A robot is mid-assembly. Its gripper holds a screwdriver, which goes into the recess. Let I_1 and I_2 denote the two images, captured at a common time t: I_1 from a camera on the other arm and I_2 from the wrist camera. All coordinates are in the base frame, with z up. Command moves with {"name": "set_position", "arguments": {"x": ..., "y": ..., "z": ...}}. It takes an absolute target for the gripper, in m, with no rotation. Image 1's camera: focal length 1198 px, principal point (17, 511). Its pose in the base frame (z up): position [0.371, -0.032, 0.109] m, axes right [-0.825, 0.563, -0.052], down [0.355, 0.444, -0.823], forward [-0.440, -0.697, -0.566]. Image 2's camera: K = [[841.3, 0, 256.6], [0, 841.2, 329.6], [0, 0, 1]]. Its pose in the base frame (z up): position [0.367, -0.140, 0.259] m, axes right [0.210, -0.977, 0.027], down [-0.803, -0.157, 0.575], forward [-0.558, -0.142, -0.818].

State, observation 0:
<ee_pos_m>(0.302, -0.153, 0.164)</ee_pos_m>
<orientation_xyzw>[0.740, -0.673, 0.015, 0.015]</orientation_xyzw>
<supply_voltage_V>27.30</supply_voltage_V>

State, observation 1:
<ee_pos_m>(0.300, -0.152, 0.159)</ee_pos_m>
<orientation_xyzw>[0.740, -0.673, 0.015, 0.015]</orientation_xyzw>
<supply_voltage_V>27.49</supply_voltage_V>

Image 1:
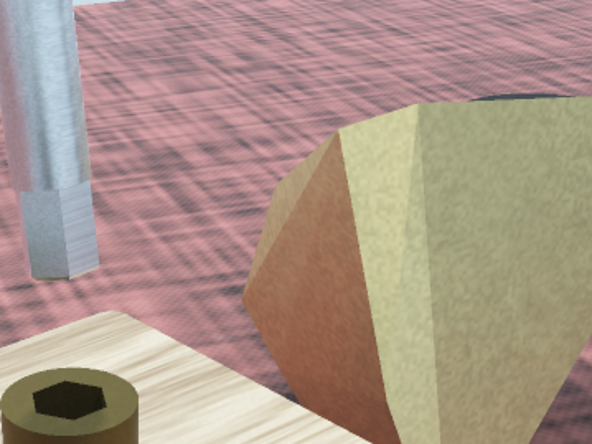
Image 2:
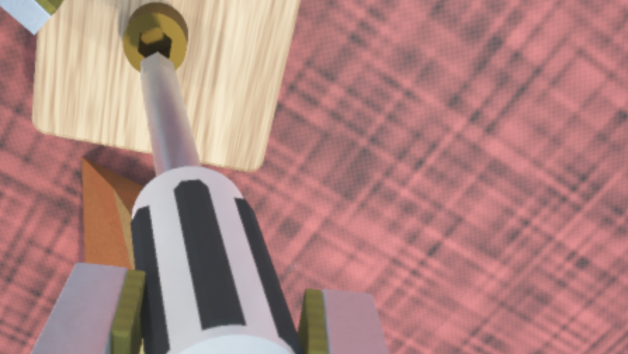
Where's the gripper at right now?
(0.300, -0.152, 0.159)

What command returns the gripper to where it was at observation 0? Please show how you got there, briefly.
Now at (0.300, -0.152, 0.159)
Move by (0.002, -0.001, 0.005)
x: 0.300 + 0.002 = 0.302
y: -0.152 - 0.001 = -0.153
z: 0.159 + 0.005 = 0.164
Answer: {"name": "set_position", "arguments": {"x": 0.302, "y": -0.153, "z": 0.164}}

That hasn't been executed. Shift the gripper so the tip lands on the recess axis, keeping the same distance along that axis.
{"name": "set_position", "arguments": {"x": 0.301, "y": -0.150, "z": 0.159}}

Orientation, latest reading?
[0.740, -0.673, 0.015, 0.015]
